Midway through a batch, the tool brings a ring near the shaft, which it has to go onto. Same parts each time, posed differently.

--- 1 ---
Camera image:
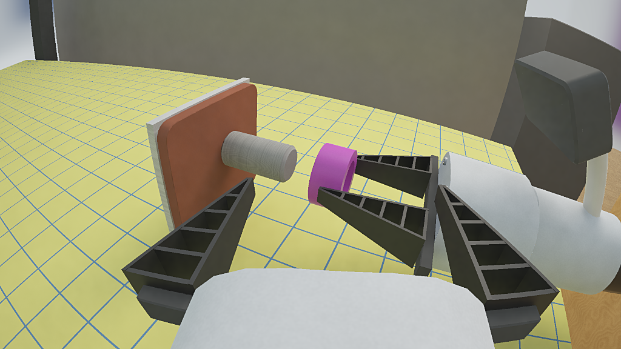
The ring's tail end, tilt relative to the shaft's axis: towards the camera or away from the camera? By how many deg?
0.0°
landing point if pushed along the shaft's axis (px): (290, 164)
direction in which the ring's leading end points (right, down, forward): [-0.93, -0.27, 0.26]

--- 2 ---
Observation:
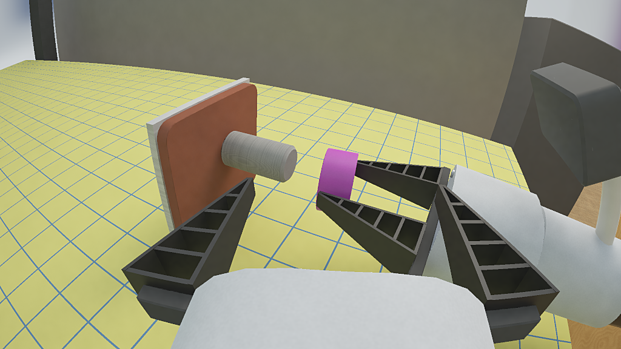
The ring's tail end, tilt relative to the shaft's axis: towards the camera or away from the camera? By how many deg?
6.9° away
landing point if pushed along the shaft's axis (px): (288, 169)
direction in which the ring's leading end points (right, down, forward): [-0.97, -0.19, 0.15]

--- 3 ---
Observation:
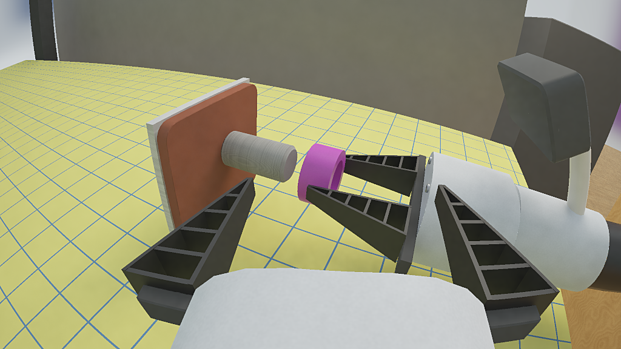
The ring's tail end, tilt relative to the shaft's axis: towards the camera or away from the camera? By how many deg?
0.0°
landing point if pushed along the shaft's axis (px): (293, 167)
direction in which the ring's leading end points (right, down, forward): [-0.93, -0.27, 0.26]

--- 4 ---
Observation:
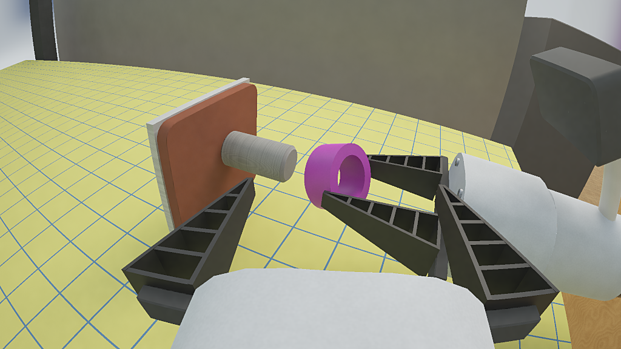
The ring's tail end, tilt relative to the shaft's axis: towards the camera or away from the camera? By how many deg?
28.6° towards
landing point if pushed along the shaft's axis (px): (286, 165)
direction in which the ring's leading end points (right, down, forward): [-0.73, -0.04, 0.69]
